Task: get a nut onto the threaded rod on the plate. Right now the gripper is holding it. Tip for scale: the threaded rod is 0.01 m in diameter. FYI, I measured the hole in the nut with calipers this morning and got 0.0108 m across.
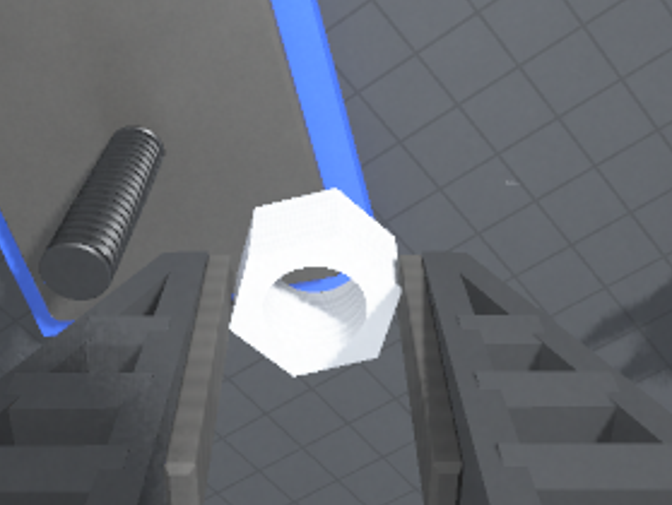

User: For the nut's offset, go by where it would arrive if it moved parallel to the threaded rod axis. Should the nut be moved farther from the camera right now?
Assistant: Yes

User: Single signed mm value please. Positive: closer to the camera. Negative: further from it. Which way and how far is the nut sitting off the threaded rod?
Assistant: 21

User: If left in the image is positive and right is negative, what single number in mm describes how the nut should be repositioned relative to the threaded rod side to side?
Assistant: +27 mm

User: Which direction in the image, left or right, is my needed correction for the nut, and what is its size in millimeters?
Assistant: Left, 27 mm

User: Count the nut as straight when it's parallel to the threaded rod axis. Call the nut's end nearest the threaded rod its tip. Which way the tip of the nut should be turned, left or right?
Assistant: It should be turned to the right.

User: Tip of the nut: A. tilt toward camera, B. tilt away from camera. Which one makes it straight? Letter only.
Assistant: A

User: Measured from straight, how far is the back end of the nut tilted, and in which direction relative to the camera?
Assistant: 2°, toward the camera

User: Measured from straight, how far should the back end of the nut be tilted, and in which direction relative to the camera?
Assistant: 2°, away from the camera
